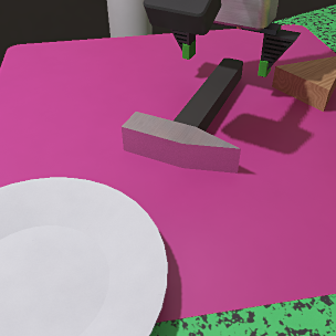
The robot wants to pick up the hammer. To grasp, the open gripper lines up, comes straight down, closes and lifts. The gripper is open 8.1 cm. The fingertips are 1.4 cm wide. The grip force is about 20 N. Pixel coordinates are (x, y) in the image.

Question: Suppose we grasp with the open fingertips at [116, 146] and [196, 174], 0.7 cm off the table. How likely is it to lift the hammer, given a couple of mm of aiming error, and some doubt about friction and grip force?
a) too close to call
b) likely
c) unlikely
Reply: c
